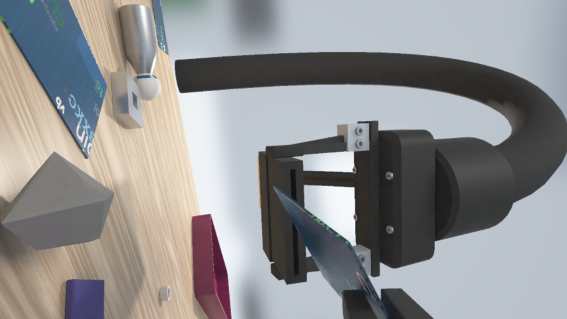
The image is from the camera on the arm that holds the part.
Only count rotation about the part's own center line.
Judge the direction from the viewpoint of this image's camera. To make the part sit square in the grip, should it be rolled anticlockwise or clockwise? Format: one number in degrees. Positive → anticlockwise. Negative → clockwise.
-27
